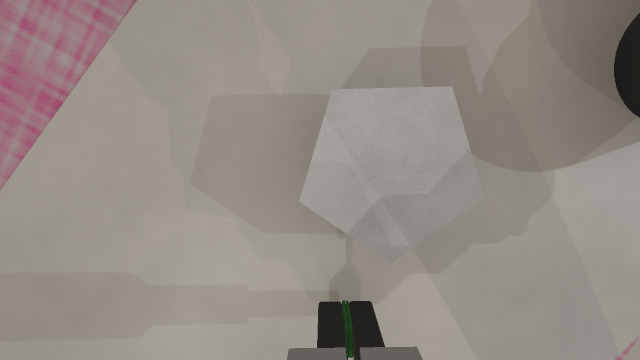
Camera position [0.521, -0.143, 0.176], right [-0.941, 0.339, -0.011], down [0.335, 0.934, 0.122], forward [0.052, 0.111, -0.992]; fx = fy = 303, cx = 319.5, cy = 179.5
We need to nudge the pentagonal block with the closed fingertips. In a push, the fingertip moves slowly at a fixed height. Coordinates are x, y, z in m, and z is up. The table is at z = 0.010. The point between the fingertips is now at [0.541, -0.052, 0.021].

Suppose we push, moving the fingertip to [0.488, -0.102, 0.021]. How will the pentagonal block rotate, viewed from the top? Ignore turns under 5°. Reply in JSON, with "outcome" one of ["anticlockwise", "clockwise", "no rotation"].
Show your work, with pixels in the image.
The push goes from [345, 313] to [409, 197].
In the image, it goes mostly up.
The center of mass is at [381, 165].
The push's line passes right of the center of mass.
Pushing up, right of the center of mass, turns it counterclockwise.
Answer: {"outcome": "anticlockwise"}

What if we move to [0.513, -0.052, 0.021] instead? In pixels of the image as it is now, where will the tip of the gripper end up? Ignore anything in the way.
[393, 297]

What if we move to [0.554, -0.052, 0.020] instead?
[322, 319]

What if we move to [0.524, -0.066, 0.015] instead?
[364, 276]
